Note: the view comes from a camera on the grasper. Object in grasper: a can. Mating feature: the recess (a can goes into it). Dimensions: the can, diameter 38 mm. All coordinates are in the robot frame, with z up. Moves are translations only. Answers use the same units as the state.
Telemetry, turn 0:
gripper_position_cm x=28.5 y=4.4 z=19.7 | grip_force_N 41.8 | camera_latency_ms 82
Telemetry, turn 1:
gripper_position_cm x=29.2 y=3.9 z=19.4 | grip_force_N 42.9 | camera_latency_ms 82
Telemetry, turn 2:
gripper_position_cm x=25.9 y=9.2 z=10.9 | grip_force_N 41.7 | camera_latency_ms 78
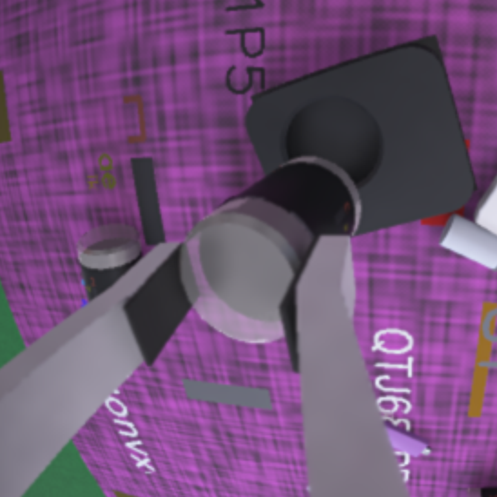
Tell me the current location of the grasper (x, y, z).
x=25.9 y=9.2 z=10.9

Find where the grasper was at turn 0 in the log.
x=28.5 y=4.4 z=19.7
